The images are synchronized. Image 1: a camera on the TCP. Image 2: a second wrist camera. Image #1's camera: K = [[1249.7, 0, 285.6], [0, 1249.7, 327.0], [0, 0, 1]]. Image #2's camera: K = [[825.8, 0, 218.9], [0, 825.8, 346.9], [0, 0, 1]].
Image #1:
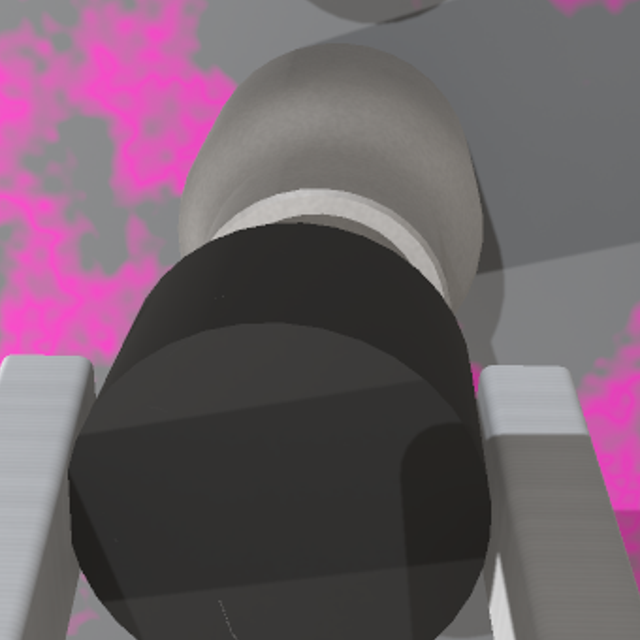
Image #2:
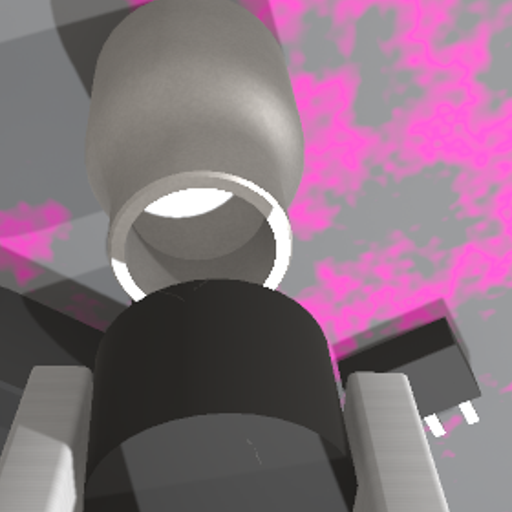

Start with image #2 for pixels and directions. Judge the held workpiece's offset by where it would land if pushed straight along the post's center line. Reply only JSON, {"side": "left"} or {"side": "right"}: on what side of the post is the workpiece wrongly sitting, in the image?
{"side": "right"}
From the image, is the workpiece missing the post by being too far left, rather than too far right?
No
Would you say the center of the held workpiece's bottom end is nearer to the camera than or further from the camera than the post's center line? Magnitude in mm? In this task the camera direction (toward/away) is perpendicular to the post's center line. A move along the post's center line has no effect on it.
3.1 mm further
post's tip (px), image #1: [318, 317]
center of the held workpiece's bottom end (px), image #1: [296, 387]
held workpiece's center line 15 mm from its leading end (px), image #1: [286, 453]
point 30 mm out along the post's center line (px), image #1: [304, 422]
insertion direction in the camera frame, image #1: [0.07, -0.39, 0.92]
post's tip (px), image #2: [200, 254]
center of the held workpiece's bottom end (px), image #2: [213, 369]
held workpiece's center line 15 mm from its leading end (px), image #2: [217, 439]
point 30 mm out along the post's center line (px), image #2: [207, 366]
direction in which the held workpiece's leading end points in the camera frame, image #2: [-0.05, -0.68, 0.73]
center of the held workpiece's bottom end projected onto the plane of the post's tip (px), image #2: [206, 267]
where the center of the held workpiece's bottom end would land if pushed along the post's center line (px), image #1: [310, 295]
